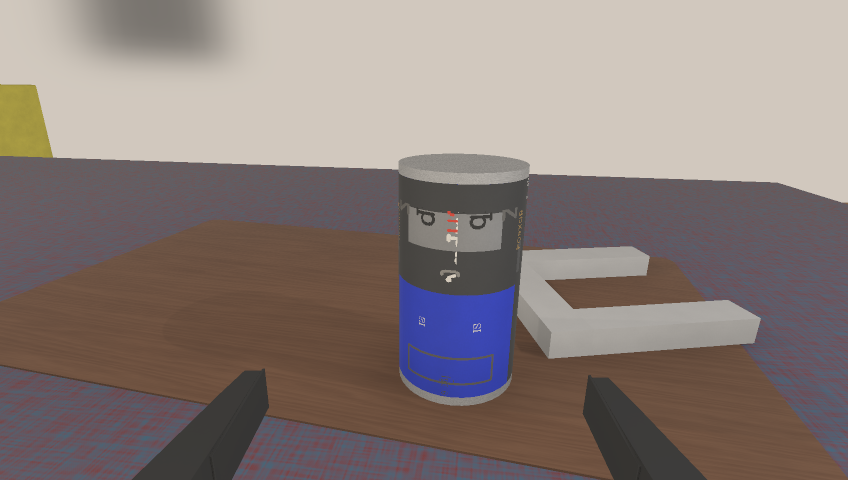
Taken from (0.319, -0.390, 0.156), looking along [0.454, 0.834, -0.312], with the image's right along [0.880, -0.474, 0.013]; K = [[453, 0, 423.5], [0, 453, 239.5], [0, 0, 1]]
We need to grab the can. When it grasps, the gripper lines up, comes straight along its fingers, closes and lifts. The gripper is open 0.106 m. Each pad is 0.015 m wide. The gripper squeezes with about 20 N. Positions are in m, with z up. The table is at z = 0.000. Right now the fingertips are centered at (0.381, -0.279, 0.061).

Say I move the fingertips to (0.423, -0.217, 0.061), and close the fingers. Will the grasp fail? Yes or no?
Yes
